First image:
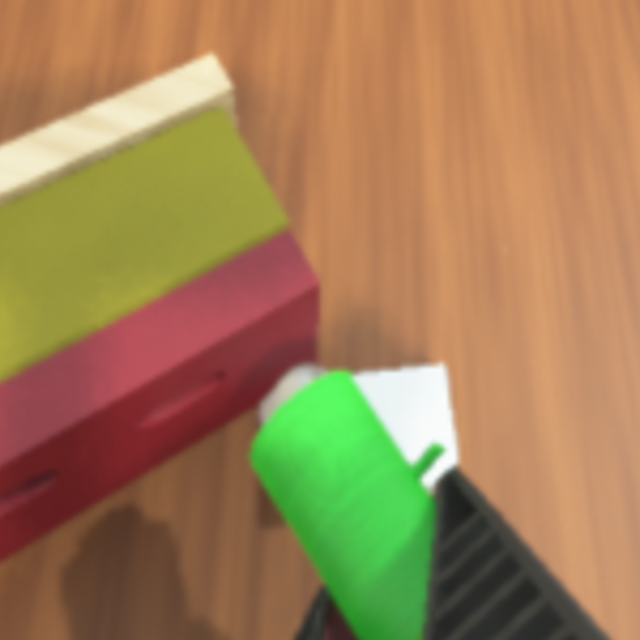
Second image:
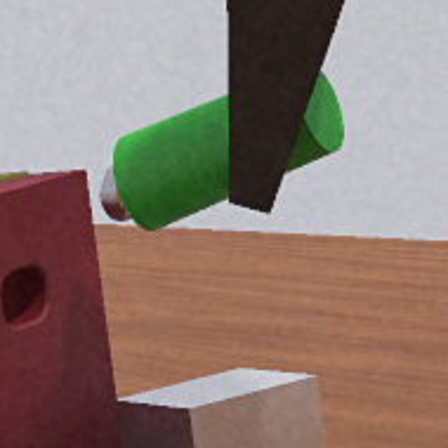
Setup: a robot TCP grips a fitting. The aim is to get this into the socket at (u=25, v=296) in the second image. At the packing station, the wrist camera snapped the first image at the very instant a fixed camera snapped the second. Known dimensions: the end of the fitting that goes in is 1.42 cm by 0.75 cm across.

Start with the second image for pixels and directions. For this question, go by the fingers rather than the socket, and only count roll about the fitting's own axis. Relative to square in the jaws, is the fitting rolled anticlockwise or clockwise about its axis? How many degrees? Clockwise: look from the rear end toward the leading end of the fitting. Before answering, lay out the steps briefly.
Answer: Across its leading end, its midline runs from [103, 180] to [122, 207]
Square in the fingers, that would run from [103, 180] to [122, 207]
So it's rolled about 0°
Answer: 0°
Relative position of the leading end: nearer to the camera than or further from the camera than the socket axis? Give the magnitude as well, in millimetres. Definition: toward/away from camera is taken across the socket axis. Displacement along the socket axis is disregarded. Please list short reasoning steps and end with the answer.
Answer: The second image: leading end at [112, 194], socket at [25, 296]
The first image: leading end at [285, 392], socket at [181, 399]
Let g be the gap along the axis, d the offset away from the second image's camera, and s the offset downward in the second image
s ≈ -17.0 mm
In the second image it looks 16.4 mm out along the axis: 0.86 g + 0.51 d + 0.01 s = 16.4
In the first image it looks 14.8 mm across the axis (right is positive): 0.99 d - 0.14 s = 14.8
Solving: g = 11.8 mm, d = 12.5 mm
Answer: further, 12.5 mm
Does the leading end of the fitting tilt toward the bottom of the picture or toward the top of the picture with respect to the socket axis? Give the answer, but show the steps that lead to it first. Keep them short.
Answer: Leading end at [112, 194]
30 mm back along its center line: [257, 133]
If it were straight, that would be at [266, 182]
The difference has a component of 49.4 px toward the top of the picture
At about 5.83 px/mm, that's 49.4 / 5.83 = 8.5 mm
Its rear end leans asin(8.5 / 30) = 16° that way, so its leading end points toward the bottom of the picture
Answer: down
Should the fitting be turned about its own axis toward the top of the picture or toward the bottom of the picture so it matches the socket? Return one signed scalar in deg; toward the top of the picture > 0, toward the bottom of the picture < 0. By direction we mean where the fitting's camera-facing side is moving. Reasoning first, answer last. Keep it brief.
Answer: Across its leading end, its midline runs from [103, 180] to [122, 207]
Matched to the socket, that would run from [105, 177] to [119, 211]
So it's rolled about 30° toward the bottom of the picture
Answer: 30
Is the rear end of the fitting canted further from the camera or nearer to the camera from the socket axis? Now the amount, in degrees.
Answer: further, 1°
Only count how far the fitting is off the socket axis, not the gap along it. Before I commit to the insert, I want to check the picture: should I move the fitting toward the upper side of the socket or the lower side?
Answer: Move it toward the lower side in the picture.
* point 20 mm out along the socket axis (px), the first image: [231, 508]
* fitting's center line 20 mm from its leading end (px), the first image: [351, 494]
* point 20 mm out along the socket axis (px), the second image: [126, 290]
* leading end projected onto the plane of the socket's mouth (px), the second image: [54, 198]
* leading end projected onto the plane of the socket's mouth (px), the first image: [252, 329]
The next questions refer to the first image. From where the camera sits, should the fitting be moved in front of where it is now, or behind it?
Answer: behind
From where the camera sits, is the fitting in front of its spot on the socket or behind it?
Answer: in front
